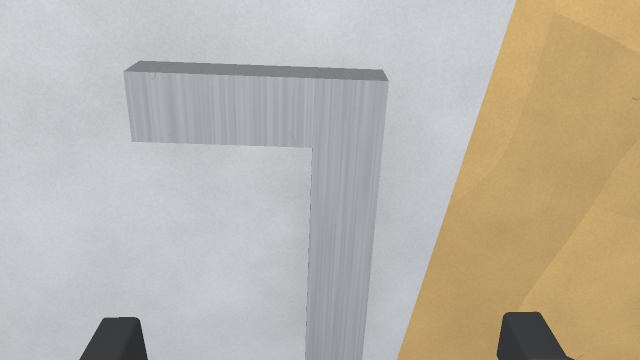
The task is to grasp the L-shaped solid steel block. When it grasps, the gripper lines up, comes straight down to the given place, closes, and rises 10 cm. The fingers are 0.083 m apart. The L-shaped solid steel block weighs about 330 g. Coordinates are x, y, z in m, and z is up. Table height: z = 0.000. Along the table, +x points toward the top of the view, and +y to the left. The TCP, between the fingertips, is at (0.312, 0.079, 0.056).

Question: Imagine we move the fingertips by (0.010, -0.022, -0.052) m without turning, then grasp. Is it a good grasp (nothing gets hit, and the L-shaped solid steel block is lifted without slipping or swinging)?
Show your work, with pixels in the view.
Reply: Open fingertips: (258, 200) and (519, 197)
Their height above the table: 0.004 m
Way in: clear.
The fingers overlap it by 0.010 m from their tips.
Width at the pads: 0.020 m
Once gripped, the pads press on it head-on.
Weight: about 330 g
Center of mass: (305, 193), 0.012 m horizontally from the middle of where it's gripped
The pads can hold that.
Answer: Yes
